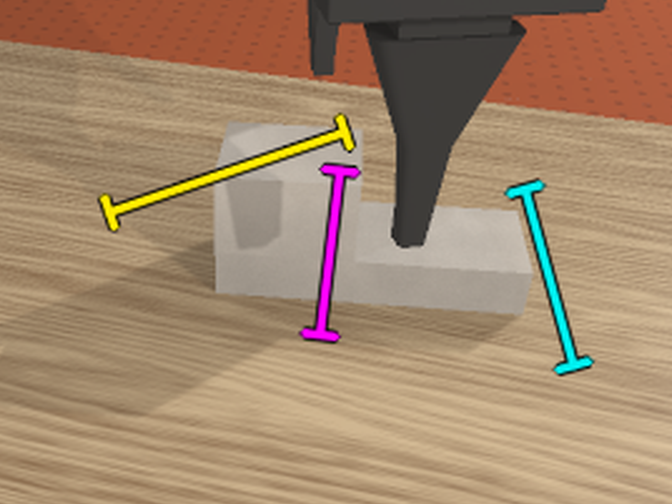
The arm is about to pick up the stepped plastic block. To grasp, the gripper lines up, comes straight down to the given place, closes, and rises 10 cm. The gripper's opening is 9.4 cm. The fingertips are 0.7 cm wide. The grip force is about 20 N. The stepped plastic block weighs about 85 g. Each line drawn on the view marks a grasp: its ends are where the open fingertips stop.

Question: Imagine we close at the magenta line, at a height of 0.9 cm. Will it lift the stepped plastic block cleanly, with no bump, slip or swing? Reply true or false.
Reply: true
